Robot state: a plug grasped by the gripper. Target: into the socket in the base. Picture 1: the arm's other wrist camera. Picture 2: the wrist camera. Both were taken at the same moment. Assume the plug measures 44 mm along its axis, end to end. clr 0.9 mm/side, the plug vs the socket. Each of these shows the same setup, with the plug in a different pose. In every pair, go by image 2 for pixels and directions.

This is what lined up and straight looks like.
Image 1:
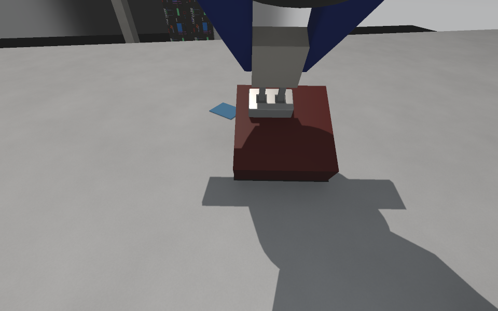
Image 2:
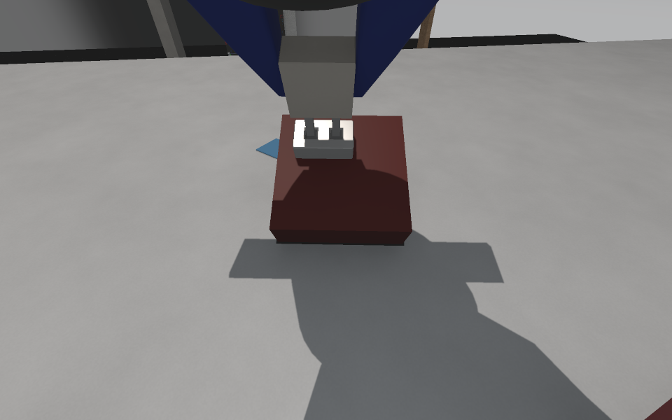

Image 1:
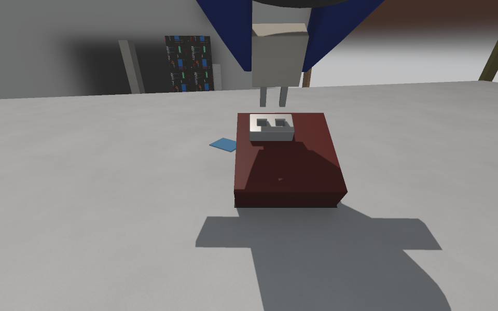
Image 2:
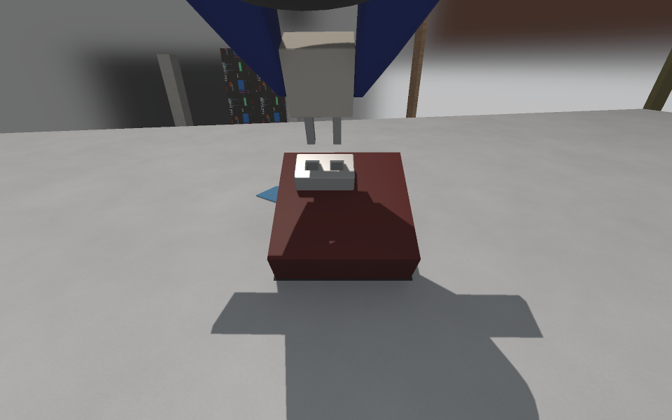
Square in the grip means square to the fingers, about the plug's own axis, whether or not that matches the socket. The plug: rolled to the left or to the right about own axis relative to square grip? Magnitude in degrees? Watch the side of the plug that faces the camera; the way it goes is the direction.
0°
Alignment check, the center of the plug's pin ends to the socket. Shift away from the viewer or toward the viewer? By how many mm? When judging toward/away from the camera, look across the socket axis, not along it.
5 mm toward
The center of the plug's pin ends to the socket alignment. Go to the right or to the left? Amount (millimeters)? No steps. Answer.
0 mm
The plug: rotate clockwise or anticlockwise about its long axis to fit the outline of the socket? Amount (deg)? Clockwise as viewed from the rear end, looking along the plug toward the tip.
1° anticlockwise
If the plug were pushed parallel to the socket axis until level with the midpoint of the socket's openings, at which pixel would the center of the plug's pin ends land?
[325, 158]

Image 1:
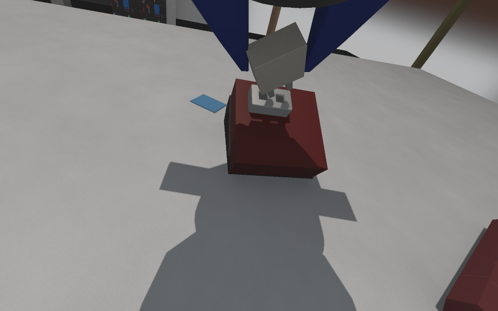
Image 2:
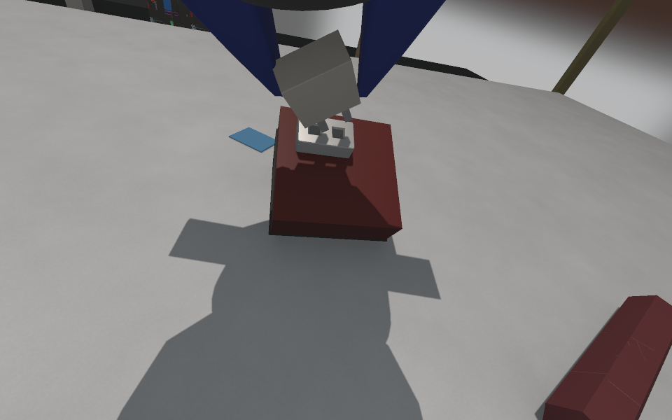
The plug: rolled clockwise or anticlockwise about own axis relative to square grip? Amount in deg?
21° anticlockwise
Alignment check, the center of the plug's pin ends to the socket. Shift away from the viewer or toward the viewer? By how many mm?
1 mm toward
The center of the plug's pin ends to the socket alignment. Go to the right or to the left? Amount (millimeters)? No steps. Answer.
3 mm left
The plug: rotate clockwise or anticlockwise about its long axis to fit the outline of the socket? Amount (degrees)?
19° clockwise
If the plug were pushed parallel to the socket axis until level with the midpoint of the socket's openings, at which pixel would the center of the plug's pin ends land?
[332, 131]

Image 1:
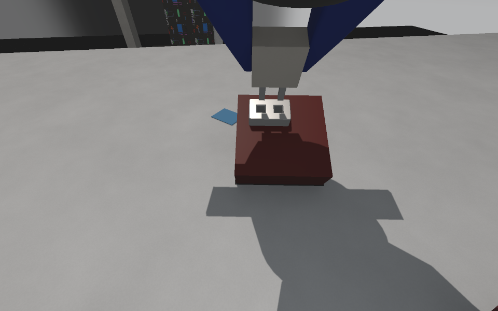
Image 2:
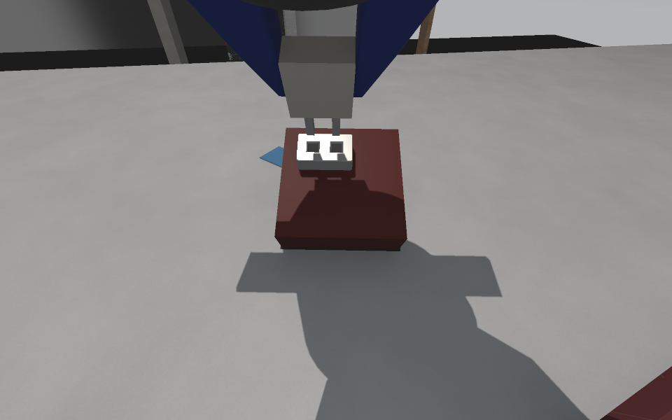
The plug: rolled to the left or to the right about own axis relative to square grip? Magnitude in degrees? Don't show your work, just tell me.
0°
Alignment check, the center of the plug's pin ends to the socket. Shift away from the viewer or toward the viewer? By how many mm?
0 mm
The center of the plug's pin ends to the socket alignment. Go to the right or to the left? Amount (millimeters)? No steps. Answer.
0 mm
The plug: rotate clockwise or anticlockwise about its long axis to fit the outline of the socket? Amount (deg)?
0°
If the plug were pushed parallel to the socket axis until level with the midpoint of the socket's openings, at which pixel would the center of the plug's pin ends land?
[324, 146]
